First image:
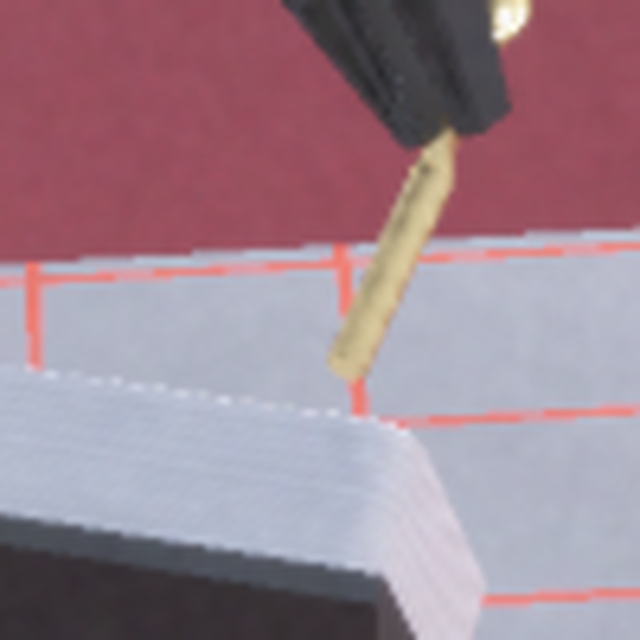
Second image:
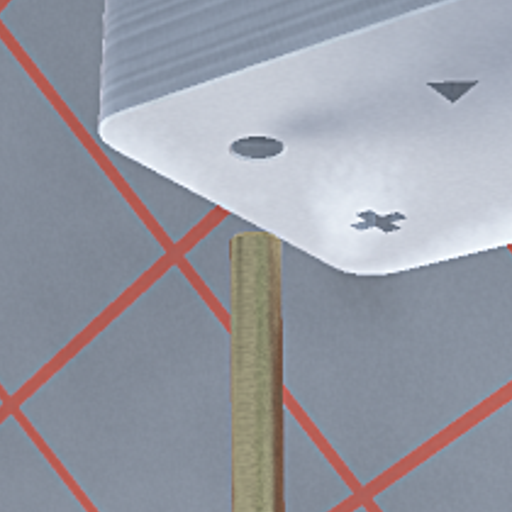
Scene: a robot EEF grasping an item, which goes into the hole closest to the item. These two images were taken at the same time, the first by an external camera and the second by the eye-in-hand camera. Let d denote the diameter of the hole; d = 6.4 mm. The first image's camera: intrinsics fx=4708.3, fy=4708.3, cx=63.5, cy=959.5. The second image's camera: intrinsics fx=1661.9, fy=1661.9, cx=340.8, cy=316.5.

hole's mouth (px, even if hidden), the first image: (333, 458)
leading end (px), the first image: (345, 369)
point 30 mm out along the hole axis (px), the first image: (387, 256)
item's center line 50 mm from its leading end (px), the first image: (477, 77)
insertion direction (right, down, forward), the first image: [-0.26, 0.94, -0.23]
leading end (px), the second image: (255, 235)
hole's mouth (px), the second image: (257, 149)
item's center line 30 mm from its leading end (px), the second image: (258, 493)
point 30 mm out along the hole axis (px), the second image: (255, 387)
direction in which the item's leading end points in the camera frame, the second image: [-0.02, -0.99, 0.15]
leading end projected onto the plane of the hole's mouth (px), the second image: (256, 142)
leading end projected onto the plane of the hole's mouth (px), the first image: (323, 452)
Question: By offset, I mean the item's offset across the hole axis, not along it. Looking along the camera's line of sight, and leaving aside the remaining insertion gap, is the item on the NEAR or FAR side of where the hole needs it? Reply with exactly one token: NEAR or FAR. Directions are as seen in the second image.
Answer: NEAR
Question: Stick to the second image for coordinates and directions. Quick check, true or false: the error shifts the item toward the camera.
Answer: True
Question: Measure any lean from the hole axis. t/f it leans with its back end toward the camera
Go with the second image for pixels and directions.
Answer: false
